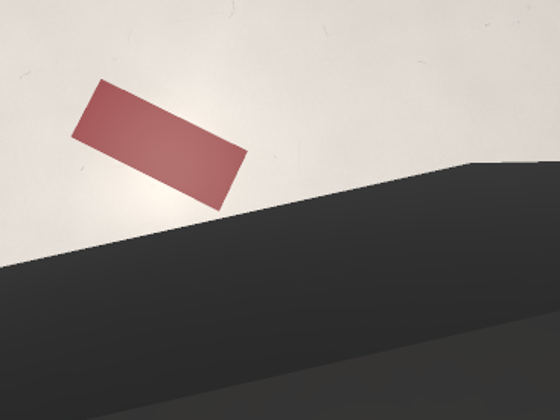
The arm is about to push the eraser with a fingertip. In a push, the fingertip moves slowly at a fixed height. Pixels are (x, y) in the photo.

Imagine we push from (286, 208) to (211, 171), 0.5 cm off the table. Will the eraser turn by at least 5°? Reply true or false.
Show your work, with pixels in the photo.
In the photo, it goes mostly left.
The center of mass is at (159, 144).
The push's line passes through the center of mass.
Pushing left, through the center of mass, slides it with almost no turn.
Answer: false
